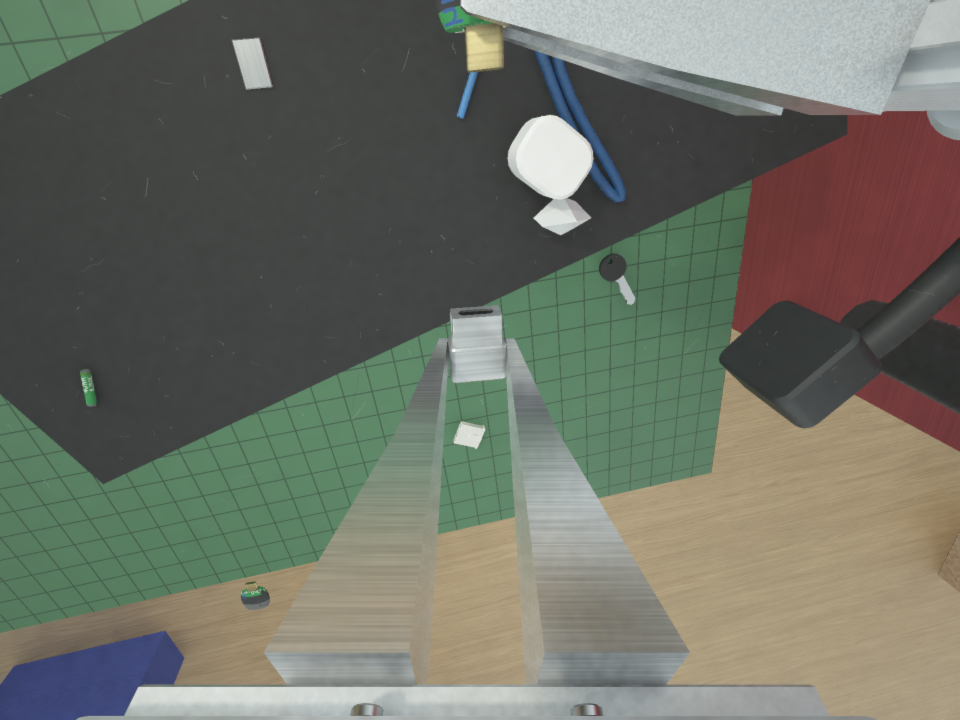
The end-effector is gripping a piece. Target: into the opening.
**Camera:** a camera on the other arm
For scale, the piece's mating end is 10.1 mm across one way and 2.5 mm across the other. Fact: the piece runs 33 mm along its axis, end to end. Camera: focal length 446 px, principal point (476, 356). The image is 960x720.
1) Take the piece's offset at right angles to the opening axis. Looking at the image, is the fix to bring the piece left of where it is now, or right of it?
The fix is to bring it left.
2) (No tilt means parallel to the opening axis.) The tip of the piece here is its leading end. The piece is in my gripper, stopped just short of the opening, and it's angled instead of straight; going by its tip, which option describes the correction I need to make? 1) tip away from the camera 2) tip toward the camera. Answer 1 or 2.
1
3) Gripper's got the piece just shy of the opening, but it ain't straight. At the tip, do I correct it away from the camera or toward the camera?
Away
